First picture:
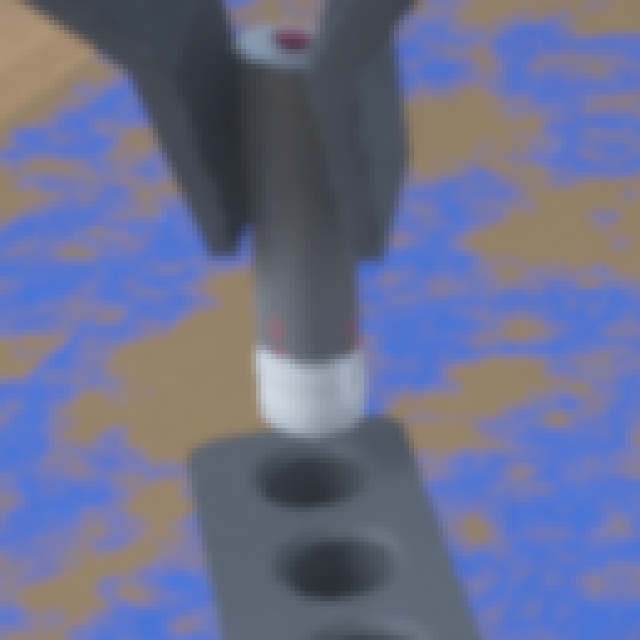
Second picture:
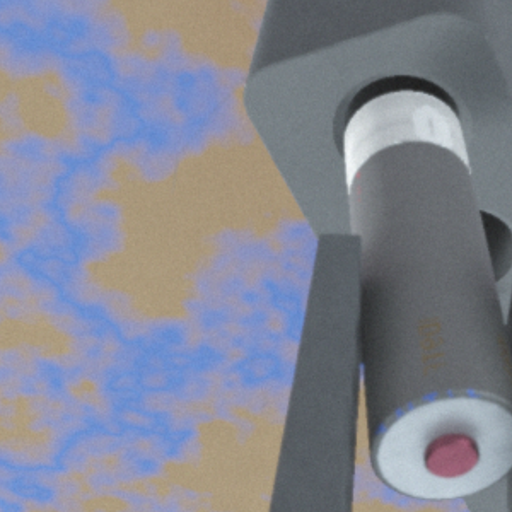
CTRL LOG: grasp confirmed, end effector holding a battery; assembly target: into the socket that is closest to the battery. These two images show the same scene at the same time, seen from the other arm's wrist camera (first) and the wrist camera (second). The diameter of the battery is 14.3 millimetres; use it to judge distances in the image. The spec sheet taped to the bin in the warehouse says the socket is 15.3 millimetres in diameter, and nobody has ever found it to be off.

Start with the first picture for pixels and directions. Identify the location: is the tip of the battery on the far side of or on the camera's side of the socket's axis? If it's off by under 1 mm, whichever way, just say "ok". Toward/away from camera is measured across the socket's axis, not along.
far side

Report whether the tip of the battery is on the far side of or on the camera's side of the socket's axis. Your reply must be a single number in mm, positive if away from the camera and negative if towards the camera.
3.8

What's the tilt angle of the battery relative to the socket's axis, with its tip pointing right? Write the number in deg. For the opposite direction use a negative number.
-6

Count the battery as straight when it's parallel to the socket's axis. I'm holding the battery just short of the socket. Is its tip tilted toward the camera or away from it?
Away from the camera.

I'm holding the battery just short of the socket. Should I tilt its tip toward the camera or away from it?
Toward the camera.

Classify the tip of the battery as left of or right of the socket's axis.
right
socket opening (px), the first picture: (314,474)
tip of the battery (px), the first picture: (313,409)
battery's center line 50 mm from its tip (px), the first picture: (292,43)
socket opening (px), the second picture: (403,130)
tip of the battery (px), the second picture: (403,139)
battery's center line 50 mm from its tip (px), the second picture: (450,450)
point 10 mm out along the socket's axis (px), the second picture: (401,175)
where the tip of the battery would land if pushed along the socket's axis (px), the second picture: (405,104)
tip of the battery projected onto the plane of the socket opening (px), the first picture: (322,459)

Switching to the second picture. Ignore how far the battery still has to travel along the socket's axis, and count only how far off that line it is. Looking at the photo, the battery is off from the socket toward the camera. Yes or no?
Yes

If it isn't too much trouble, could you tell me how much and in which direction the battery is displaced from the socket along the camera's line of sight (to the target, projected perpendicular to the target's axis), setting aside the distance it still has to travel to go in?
4.0 mm toward the camera
